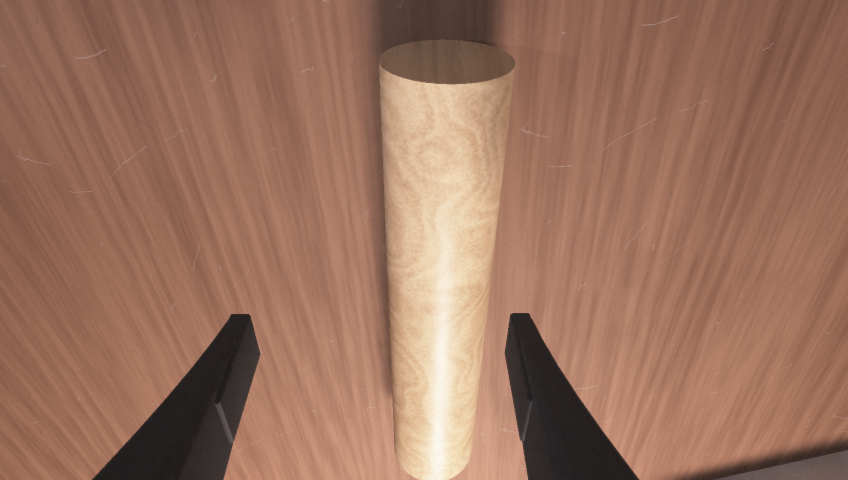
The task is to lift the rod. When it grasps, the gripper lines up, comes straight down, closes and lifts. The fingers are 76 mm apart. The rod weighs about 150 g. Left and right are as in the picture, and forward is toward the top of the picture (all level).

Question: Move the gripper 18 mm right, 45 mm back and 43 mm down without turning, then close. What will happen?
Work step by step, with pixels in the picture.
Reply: Open fingertips: (344, 333) and (526, 332)
Their height above the table: 21 mm
Way in: clear.
The fingers overlap it by 19 mm from their tips.
Width at the pads: 38 mm
Once gripped, the pads press on it about 5° from head-on.
Weight: about 150 g
Center of mass: (438, 305), 15 mm horizontally from the middle of where it's gripped
The pads can hold that.
Answer: It's held firmly, and lifts cleanly.
